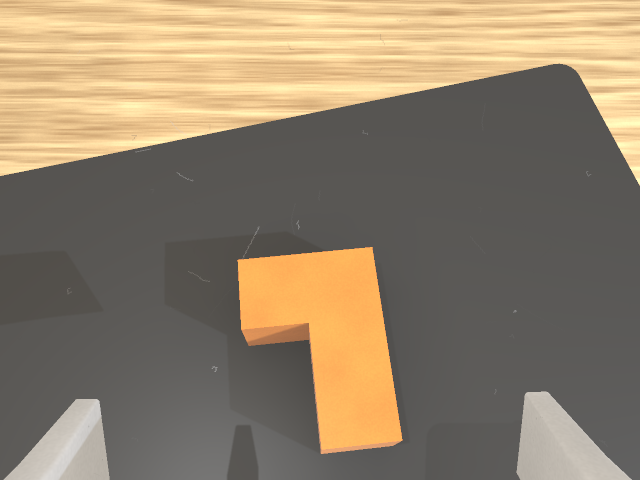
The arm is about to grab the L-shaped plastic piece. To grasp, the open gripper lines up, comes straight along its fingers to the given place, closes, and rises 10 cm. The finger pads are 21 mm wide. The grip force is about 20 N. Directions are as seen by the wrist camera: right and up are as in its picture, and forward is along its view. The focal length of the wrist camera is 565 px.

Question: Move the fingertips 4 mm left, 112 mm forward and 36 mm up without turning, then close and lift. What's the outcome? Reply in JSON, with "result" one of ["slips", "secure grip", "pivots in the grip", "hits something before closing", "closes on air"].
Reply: {"result": "secure grip"}

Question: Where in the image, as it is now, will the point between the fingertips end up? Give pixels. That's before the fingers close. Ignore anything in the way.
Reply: [306, 258]

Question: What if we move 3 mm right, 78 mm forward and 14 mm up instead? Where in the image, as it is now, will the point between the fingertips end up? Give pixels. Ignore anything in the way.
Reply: [323, 321]

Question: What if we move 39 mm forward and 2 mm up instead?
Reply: [315, 385]

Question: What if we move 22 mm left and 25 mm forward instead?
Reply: [231, 404]

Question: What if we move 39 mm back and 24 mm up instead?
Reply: [310, 370]
